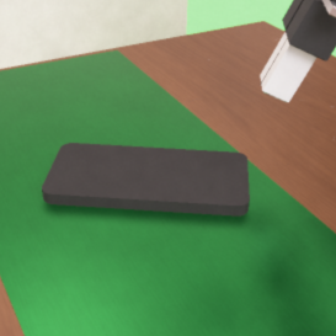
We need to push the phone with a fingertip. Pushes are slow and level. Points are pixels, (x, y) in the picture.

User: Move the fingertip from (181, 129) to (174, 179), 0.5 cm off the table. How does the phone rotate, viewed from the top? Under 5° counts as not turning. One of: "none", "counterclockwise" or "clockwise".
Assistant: clockwise

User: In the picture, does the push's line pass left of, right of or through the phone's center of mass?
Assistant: Right of it

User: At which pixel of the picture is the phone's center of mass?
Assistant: (149, 176)

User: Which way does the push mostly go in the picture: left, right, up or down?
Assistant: down
